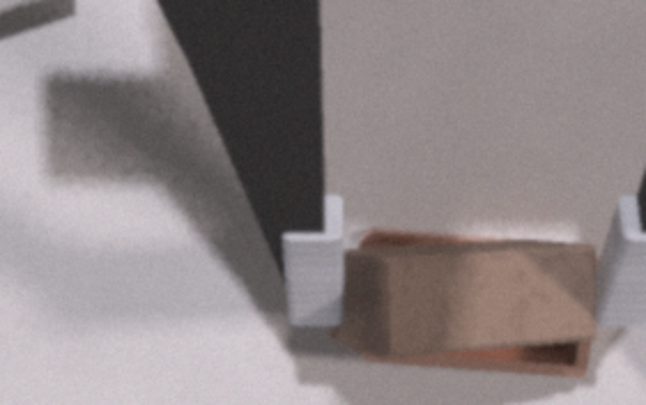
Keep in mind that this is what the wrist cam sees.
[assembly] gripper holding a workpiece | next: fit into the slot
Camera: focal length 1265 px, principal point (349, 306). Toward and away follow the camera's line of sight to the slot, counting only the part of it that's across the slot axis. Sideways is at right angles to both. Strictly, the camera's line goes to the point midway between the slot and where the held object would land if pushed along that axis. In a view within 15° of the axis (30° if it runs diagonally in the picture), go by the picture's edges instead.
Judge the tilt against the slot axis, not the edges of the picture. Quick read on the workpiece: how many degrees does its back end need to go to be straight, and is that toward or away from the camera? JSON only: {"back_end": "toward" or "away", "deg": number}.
{"back_end": "away", "deg": 2}

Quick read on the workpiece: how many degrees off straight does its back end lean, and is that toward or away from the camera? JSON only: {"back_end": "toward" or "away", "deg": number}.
{"back_end": "toward", "deg": 2}

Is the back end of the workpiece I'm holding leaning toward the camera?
Yes.

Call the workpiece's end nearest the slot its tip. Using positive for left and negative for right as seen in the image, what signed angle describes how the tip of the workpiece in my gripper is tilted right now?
22°

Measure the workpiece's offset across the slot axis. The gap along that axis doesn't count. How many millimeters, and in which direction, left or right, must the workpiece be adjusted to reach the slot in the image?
6.8 mm, right

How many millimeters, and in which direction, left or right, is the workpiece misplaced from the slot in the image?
6.8 mm, left

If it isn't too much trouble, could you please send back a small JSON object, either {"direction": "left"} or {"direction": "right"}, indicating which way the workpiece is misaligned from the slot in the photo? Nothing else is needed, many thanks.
{"direction": "left"}

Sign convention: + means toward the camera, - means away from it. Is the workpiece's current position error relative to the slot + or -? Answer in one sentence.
The error is +.

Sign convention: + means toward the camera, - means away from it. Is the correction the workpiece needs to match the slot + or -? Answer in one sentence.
The correction is -.

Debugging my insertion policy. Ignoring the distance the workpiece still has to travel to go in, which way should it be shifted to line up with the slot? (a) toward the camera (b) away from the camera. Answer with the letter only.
b

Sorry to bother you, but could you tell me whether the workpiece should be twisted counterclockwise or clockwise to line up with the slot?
Clockwise

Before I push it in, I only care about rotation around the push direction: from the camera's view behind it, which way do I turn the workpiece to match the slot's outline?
Clockwise
